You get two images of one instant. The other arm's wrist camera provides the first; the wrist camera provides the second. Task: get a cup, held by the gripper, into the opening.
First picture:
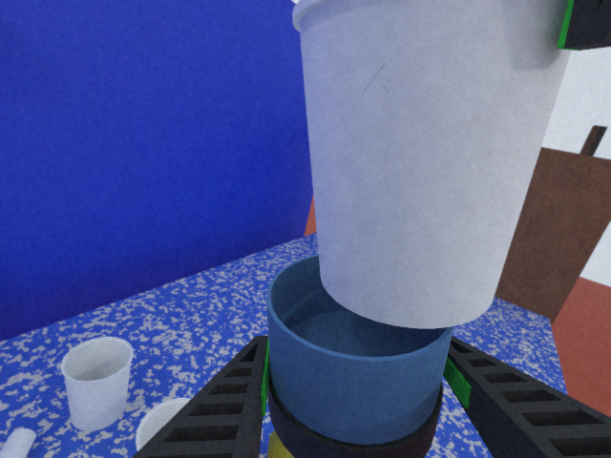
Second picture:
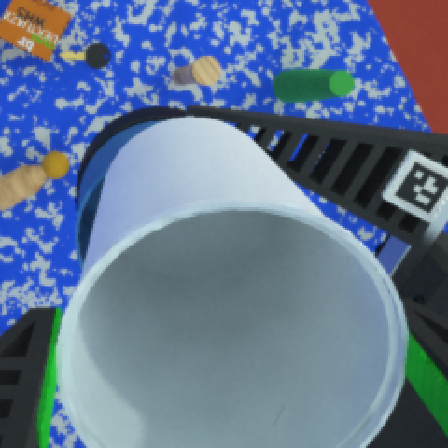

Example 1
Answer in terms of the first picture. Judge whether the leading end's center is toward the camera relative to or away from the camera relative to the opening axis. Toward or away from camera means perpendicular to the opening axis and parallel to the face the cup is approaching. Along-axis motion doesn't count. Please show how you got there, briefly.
The first picture: leading end at (400, 274), opening at (356, 291)
The second picture: leading end at (189, 201), opening at (169, 236)
Let g be the gap along the axis, d the offset away from the first picture's camera, and s the offset to the right in the first picture
s ≈ 12.9 mm
In the first picture it looks 6.8 mm out along the axis: 0.84 g + 0.55 d - 0.04 s = 6.8
In the second picture it looks -8.4 mm out along the axis: 0.43 g - 0.76 d - 0.49 s = -8.4
Solving: g = 5.0 mm, d = 5.6 mm
Final answer: Away
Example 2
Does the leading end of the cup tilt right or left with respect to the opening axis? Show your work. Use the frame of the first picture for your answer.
Leading end at (400, 274)
50 mm back along its center line: (416, 106)
If it were straight, that would be at (423, 105)
The difference has a component of 7.2 px left
At about 4.13 px/mm, that's 7.2 / 4.13 = 1.7 mm
Its back end leans asin(1.7 / 50) = 2° that way, so its leading end points right
Final answer: Right
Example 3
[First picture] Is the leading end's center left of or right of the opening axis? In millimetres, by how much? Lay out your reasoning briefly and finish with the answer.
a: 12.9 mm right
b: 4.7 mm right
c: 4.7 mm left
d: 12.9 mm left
Leading end at (400, 274), opening at (356, 291)
Gap along the axis ≈ 5.1 mm
Pushed straight in, it lands at (398, 288)
Its miss has a component of 41.6 px right
Scale that way ≈ 3.23 px/mm
Offset = 41.6 / 3.23 = 12.9 mm
Final answer: a
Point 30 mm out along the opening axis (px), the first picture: (363, 201)
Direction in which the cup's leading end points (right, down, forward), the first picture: [0.04, 0.93, 0.38]
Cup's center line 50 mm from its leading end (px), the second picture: (214, 297)
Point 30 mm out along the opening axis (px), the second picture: (181, 287)
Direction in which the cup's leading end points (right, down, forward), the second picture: [-0.02, -0.26, 0.97]
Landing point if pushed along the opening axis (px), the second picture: (187, 195)
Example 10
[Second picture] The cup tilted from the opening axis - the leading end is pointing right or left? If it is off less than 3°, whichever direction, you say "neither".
neither
